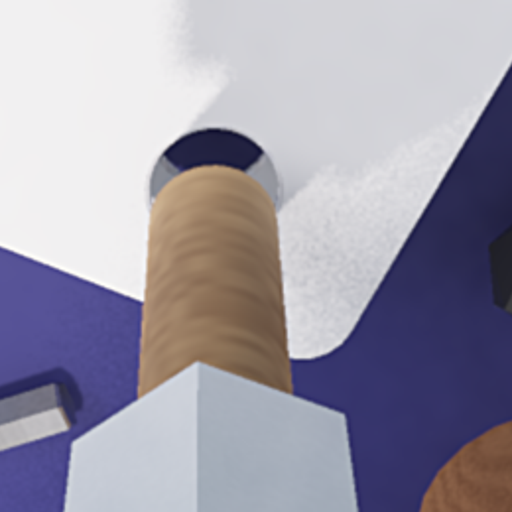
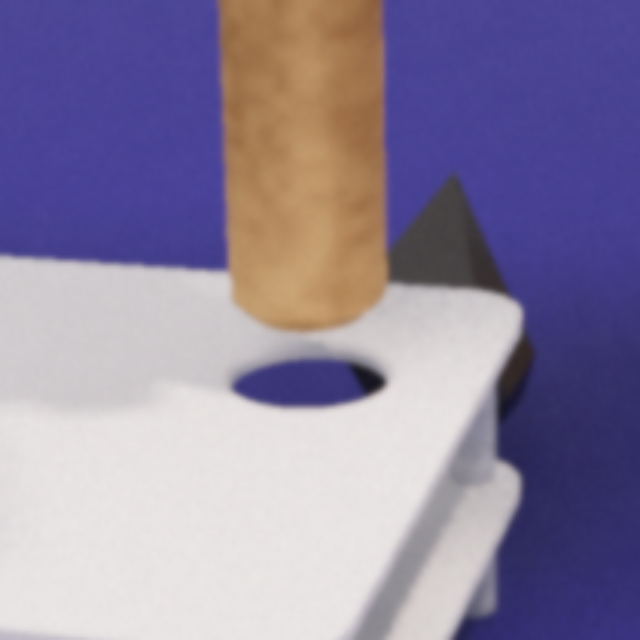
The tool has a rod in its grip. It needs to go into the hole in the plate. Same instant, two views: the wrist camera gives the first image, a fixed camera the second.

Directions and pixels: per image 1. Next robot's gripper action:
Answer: It's lined up and straight, so guide it straight in.
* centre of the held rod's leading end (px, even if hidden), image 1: (212, 219)
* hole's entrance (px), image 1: (213, 192)
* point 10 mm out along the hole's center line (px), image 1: (214, 229)
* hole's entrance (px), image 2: (309, 375)
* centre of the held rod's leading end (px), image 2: (308, 310)
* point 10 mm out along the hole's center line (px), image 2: (306, 284)
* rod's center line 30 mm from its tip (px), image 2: (301, 23)
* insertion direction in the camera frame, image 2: [0.06, 0.87, 0.49]
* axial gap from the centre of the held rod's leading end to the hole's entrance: 7 mm
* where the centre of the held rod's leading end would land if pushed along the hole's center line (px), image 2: (310, 375)
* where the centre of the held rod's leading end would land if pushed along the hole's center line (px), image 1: (212, 193)
